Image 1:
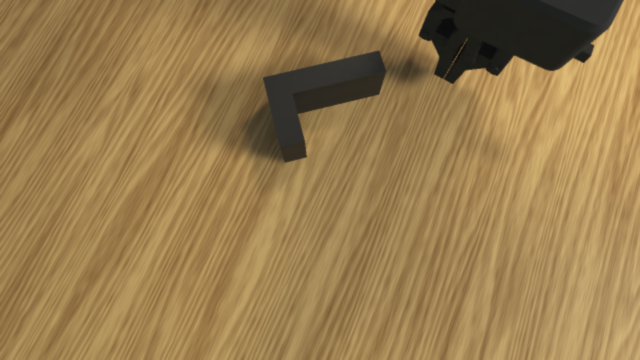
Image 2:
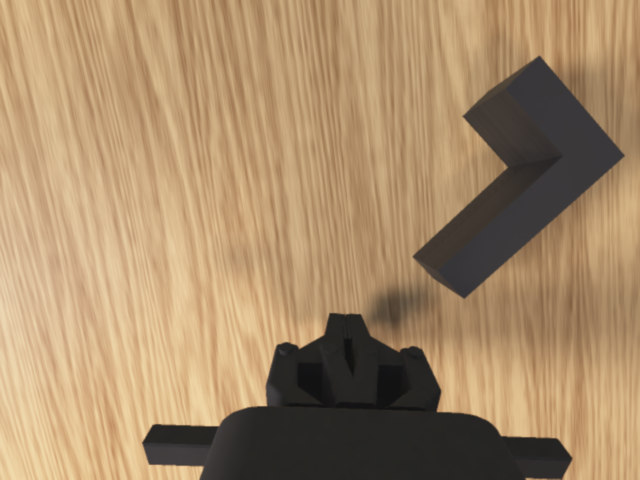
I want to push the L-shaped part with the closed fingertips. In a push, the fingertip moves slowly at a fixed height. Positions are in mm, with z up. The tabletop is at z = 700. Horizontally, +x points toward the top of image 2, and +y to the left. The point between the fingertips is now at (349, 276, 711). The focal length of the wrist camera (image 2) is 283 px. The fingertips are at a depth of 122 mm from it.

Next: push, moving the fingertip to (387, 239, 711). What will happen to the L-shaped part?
It slides along with almost no turn.

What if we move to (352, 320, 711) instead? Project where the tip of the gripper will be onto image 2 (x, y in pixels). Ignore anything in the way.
(243, 330)

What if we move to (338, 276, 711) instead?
(343, 362)

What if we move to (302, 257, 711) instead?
(385, 436)
